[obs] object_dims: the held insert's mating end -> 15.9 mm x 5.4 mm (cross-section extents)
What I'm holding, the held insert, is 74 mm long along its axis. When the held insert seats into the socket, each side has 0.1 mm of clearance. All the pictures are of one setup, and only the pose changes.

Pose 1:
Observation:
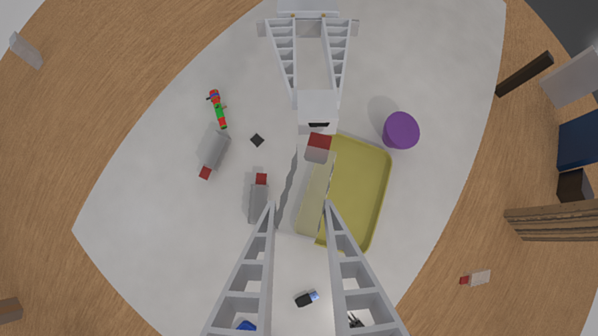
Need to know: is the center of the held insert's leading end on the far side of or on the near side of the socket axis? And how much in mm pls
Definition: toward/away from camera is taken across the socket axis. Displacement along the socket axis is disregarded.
Far side, 1.9 mm

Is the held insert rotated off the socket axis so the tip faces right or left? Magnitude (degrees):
Right, 15.9 degrees
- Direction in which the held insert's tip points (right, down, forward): [0.25, -0.87, 0.42]

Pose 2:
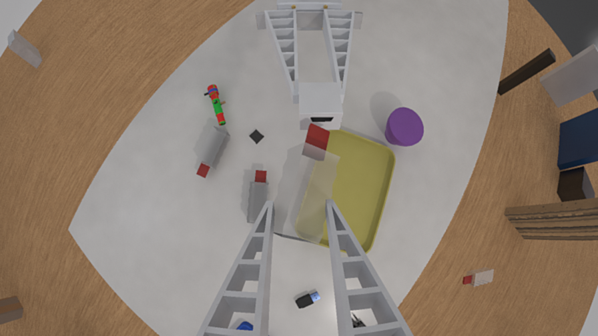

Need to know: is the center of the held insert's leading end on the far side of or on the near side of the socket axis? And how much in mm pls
Far side, 0.6 mm

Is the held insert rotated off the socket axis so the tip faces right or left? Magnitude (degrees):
Right, 16.5 degrees
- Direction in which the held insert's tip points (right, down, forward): [0.24, -0.95, 0.22]

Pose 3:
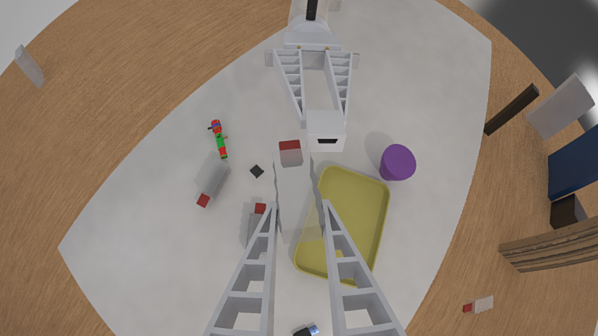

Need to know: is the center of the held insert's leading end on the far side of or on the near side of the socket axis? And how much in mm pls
Near side, 2.5 mm

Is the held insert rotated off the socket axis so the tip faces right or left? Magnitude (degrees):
Left, 5.6 degrees
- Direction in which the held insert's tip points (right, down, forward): [-0.13, -0.79, 0.60]

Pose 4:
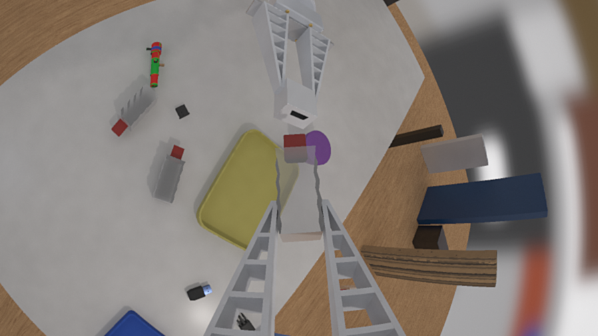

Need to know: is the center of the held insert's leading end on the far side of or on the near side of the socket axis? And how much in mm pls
Near side, 1.8 mm

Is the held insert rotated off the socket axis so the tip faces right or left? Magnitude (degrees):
Left, 1.3 degrees
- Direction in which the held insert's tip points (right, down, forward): [-0.07, -0.87, 0.49]

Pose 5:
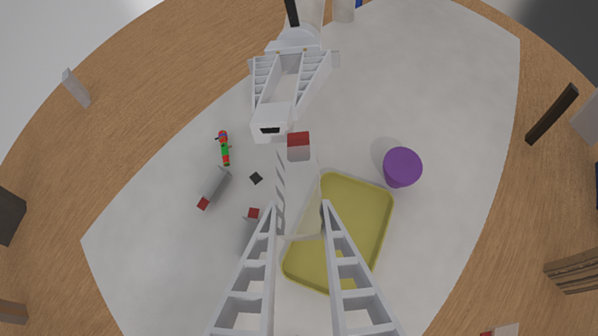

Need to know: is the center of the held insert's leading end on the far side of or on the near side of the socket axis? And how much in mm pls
Near side, 7.5 mm

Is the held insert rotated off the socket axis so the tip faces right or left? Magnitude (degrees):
Left, 10.4 degrees
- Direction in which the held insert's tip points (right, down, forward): [-0.02, -0.90, 0.44]
